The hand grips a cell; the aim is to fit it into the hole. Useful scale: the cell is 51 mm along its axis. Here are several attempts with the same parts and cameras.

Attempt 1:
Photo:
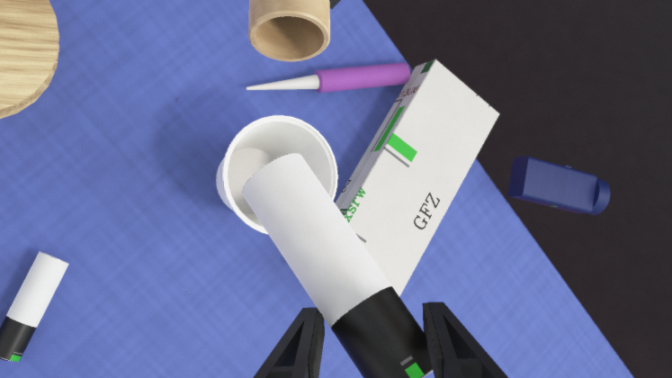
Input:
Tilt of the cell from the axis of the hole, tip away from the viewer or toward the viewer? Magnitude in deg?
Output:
Toward, 4°

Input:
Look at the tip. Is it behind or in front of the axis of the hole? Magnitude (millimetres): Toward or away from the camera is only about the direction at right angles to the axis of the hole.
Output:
Behind, 4 mm
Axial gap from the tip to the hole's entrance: 31 mm

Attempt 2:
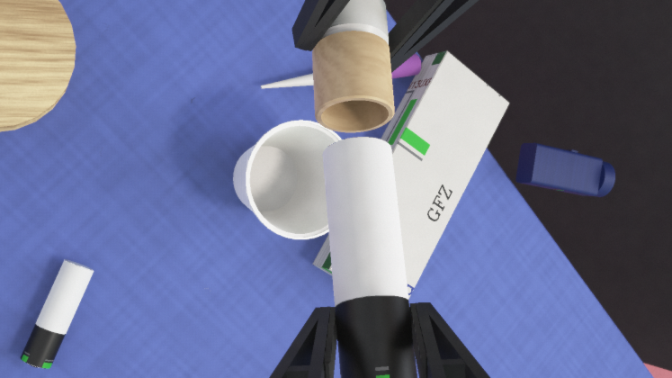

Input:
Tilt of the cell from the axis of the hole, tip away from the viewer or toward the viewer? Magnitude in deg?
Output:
Away, 1°

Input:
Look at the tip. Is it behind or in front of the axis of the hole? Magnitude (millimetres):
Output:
In front, 6 mm
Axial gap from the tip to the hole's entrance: 11 mm

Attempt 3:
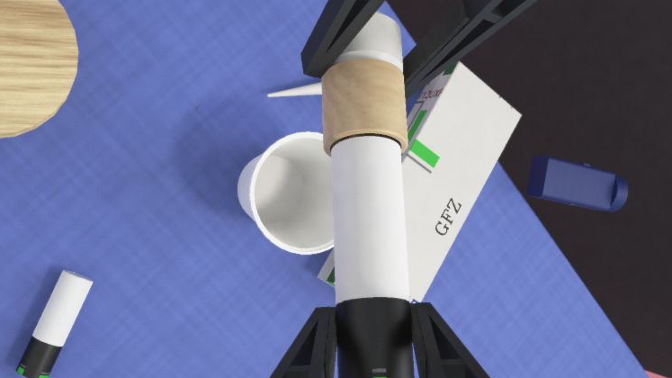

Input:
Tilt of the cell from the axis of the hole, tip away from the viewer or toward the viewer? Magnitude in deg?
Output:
0°

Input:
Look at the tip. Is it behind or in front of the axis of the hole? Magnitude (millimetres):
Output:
0 mm
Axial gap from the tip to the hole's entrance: 0 mm

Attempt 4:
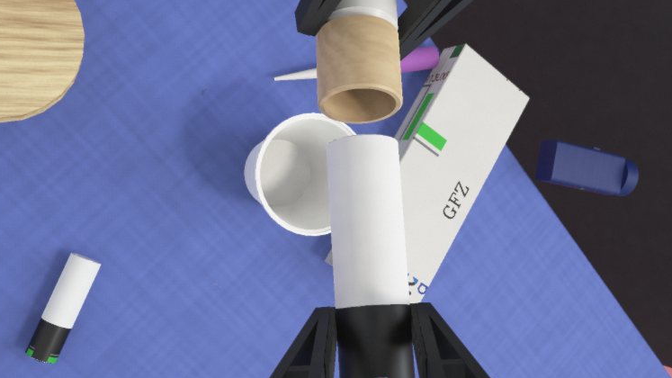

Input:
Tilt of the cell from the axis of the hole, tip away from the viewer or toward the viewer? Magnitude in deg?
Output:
Toward, 8°

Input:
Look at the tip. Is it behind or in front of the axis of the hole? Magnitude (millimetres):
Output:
In front, 2 mm
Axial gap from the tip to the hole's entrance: 9 mm

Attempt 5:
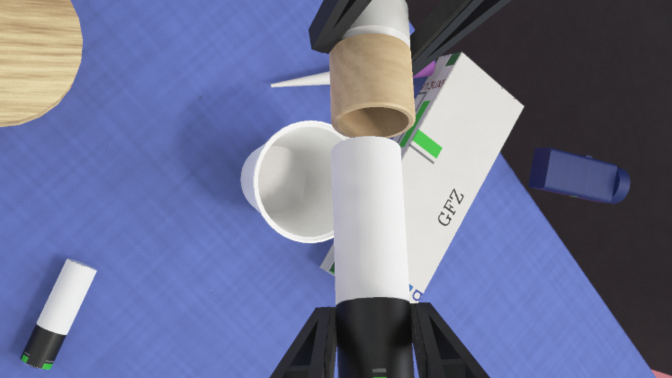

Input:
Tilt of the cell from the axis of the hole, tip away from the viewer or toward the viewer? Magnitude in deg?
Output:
0°

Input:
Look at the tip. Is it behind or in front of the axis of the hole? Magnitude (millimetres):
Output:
Behind, 1 mm
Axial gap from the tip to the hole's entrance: 5 mm

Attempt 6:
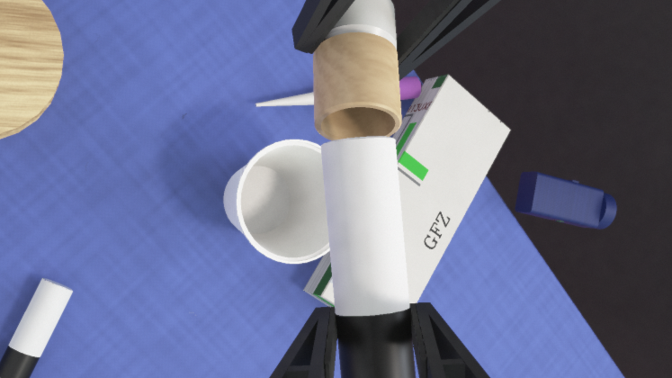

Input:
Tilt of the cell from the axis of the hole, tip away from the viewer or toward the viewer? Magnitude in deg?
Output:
Toward, 20°

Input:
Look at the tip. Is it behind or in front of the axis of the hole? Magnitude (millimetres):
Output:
In front, 4 mm
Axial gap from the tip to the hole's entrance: 6 mm

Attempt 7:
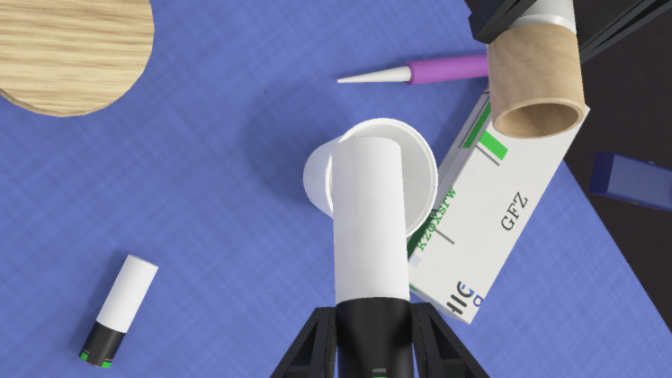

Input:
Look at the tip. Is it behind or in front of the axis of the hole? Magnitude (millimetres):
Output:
Behind, 7 mm
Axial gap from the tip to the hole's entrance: 0 mm

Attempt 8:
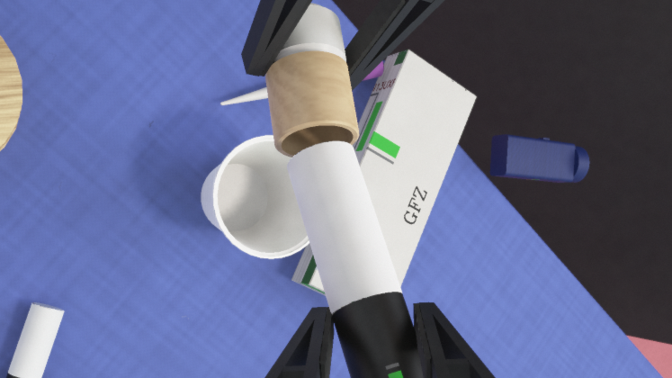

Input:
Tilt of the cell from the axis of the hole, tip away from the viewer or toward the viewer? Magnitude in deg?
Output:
Away, 1°

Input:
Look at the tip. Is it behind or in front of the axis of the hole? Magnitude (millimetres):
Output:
Behind, 2 mm
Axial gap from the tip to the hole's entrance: 3 mm
